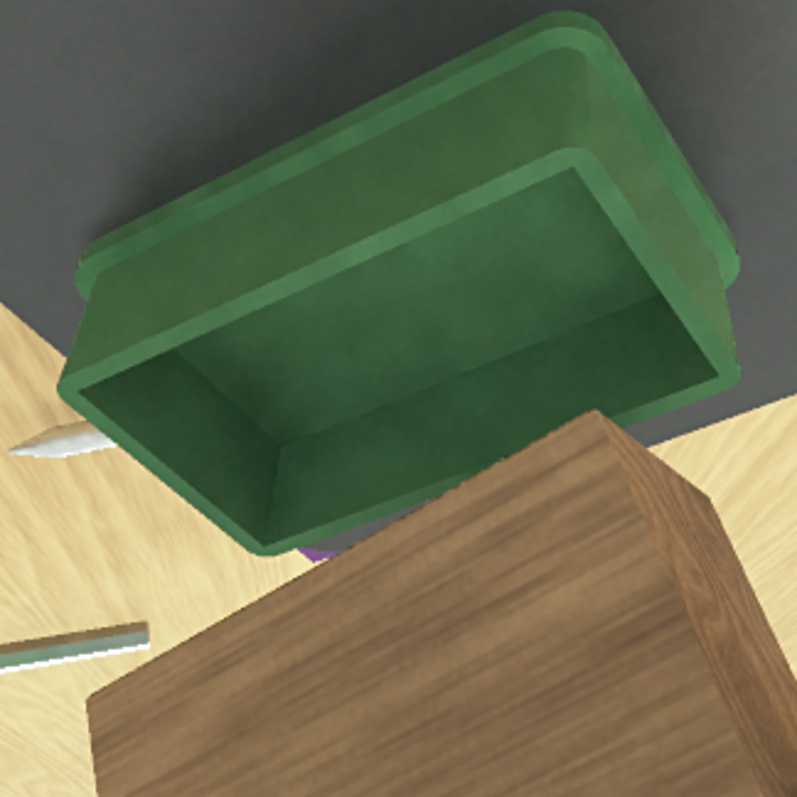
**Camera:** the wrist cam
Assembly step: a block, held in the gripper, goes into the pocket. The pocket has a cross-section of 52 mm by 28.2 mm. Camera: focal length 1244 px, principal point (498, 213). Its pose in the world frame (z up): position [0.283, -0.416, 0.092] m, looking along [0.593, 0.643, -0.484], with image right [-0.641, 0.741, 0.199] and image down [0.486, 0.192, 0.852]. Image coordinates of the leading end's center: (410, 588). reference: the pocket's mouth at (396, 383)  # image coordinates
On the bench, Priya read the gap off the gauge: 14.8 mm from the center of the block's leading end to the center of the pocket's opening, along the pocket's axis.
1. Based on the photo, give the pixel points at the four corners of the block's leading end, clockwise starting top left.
(92, 693), (590, 409), (701, 493), (274, 725)
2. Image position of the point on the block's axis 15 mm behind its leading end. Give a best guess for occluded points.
(461, 759)
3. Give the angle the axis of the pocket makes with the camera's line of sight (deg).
48.2°
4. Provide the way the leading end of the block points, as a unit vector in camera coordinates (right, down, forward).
[-0.32, -0.74, 0.59]
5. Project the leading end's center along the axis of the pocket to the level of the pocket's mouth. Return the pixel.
(419, 455)
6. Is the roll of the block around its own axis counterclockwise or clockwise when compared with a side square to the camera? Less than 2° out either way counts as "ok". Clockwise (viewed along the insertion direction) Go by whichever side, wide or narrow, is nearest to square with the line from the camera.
Counterclockwise
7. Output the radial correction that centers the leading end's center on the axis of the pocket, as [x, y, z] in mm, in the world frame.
[-6.7, -7.0, -3.8]
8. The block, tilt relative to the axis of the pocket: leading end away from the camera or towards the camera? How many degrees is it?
Towards, 9.5°
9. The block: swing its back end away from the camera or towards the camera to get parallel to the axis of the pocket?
Towards
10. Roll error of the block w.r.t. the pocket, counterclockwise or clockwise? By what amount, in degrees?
0.0°
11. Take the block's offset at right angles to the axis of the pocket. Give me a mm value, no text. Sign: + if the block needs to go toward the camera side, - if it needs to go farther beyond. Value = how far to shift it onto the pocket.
10
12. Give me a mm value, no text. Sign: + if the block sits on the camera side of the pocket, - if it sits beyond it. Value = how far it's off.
-10
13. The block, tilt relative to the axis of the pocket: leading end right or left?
Left
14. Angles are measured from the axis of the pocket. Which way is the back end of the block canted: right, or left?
It's canted right.
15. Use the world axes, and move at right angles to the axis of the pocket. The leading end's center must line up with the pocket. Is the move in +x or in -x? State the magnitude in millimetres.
-x, 7 mm
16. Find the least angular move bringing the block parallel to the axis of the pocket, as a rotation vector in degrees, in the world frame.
[21, 2, 4]
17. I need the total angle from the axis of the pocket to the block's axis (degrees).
21.5°
